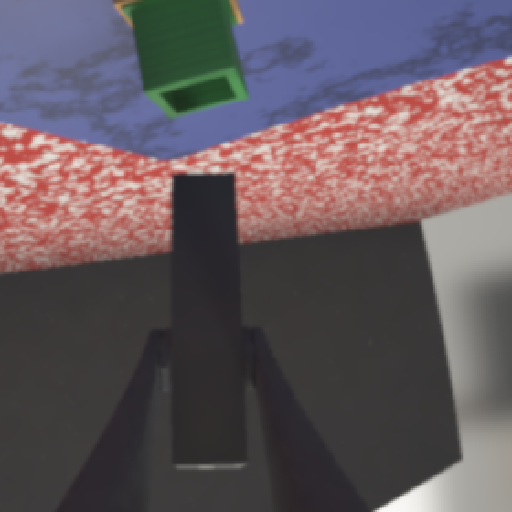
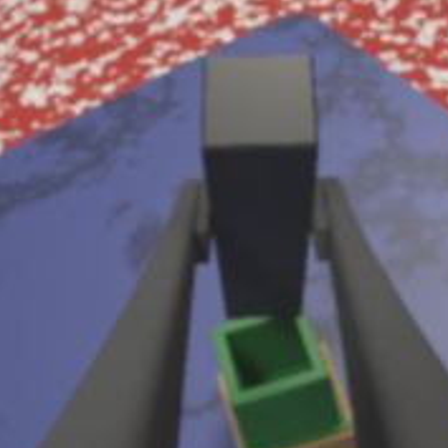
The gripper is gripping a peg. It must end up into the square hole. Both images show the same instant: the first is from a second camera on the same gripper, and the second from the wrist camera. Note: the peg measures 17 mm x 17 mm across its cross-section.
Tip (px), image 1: (203, 187)
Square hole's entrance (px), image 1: (199, 95)
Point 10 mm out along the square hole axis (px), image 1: (206, 127)
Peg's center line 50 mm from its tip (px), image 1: (207, 365)
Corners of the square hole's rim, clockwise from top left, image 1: (158, 93), (225, 75), (237, 97), (176, 113)
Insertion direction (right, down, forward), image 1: [-0.19, -0.98, 0.10]
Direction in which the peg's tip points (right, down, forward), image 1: [-0.03, -0.92, 0.38]
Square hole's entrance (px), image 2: (267, 351)
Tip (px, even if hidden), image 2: (263, 285)
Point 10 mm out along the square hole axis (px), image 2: (260, 329)
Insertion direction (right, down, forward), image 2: [0.17, 0.79, 0.59]
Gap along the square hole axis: 27.0 mm
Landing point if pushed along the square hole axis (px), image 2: (282, 347)
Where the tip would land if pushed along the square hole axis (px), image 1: (186, 98)
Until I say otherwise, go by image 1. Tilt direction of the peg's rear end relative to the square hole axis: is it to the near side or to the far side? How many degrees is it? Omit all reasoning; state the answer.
Near side, 17.2 degrees
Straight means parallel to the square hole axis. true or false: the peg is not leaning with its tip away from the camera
false
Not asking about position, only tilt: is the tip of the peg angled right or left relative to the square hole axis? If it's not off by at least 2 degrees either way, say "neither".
Right
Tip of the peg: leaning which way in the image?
Right
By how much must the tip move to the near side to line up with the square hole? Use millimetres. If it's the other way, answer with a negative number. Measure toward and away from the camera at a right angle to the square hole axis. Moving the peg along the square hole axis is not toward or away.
0.4
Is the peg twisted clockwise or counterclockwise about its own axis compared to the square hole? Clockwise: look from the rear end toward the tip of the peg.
Clockwise
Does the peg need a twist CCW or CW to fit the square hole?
It needs a 14.3° twist CCW.
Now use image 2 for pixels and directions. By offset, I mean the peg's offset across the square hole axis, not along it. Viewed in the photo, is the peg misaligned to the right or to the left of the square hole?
Right
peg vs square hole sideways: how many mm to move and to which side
3.9 mm, left
